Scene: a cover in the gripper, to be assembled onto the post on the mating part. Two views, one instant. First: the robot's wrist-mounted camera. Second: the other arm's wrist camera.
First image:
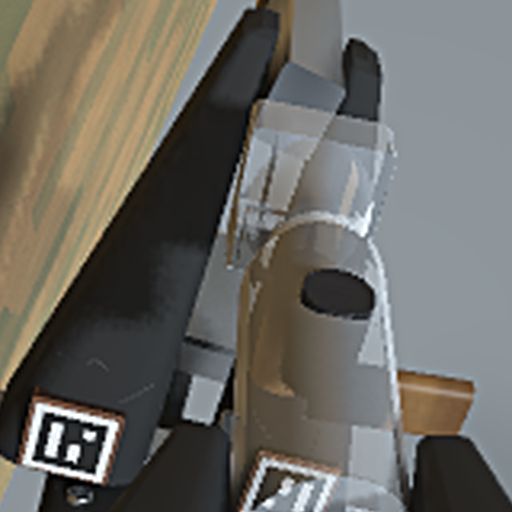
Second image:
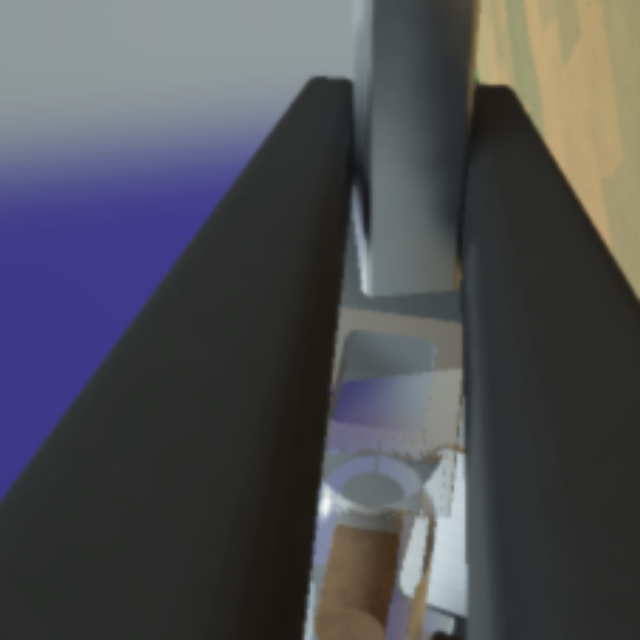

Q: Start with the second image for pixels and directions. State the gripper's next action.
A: Swing the cover's back end 2.9 deg right and 3.1 deg to the far side, pivoting on its leading end. Turn it 14.3 deg clockwise, as seen from its back end. Shift the cover 2 mm right and 1 mm to the far side. Then guide it straight on.
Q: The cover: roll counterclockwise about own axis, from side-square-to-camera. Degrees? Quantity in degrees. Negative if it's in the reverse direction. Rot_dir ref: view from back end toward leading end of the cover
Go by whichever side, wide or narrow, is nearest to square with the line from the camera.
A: 4.1
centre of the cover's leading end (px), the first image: (306, 182)
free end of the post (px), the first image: (297, 112)
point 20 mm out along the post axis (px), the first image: (295, 169)
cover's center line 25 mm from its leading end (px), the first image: (310, 282)
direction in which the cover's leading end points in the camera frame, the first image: [-0.05, -0.66, 0.75]
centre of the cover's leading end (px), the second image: (384, 378)
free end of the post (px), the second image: (404, 248)
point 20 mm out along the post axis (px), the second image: (400, 367)
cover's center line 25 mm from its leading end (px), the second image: (372, 509)
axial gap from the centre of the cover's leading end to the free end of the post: 21 mm
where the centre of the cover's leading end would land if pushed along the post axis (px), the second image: (386, 253)
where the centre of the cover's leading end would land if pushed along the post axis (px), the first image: (307, 121)
